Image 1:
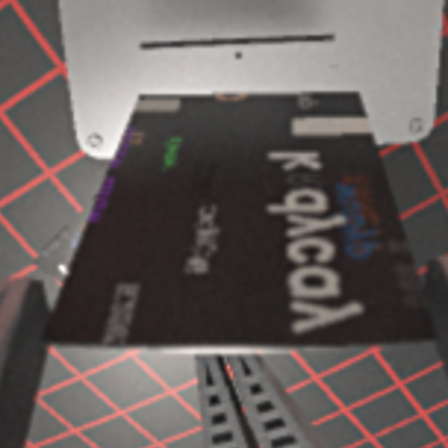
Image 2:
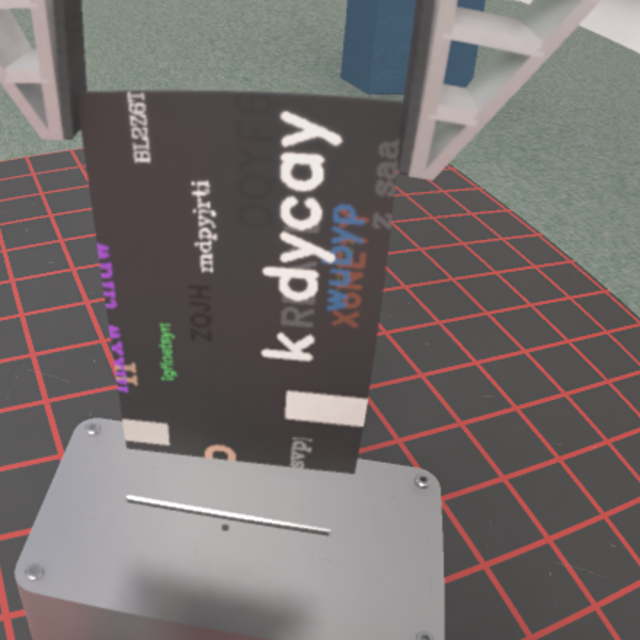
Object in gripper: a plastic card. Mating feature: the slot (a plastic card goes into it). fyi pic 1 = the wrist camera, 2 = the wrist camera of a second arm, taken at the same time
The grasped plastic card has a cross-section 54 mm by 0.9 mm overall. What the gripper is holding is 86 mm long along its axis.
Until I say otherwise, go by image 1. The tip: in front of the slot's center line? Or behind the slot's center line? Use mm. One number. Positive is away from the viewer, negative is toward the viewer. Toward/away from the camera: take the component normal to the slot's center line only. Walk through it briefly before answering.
Image 1: tip at (248, 94), slot at (238, 41)
Image 2: tip at (239, 460), slot at (227, 516)
Let g be the gap along the axis, d the offset away from image 1's camera, and s the offset to the right in image 1
s ≈ 1.2 mm
In image 1 it looks 13.0 mm out along the axis: 0.32 g + 0.95 d - 0.01 s = 13.0
In image 2 it looks 13.1 mm out along the axis: 0.63 g - 0.78 d = 13.1
Solving: g = 26.6 mm, d = 4.7 mm
=> 4.7
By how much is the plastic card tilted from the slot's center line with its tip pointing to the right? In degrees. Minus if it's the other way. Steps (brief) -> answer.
Tip at (248, 94)
50 mm back along its center line: (243, 205)
If it were straight, that would be at (262, 204)
The difference has a component of 19.8 px to the left
At about 5.67 px/mm, that's 19.8 / 5.67 = 3.5 mm
Its tail end leans asin(3.5 / 50) = 4° that way, so its tip points to the right
=> 4
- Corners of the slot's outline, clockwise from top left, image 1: (143, 43), (332, 35), (332, 40), (143, 48)
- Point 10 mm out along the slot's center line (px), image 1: (239, 53)
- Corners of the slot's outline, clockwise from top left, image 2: (131, 497), (326, 530), (326, 534), (129, 501)
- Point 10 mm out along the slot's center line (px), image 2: (230, 491)
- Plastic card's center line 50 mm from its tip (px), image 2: (239, 275)
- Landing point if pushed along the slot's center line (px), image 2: (230, 531)
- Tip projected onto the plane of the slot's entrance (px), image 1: (244, 57)
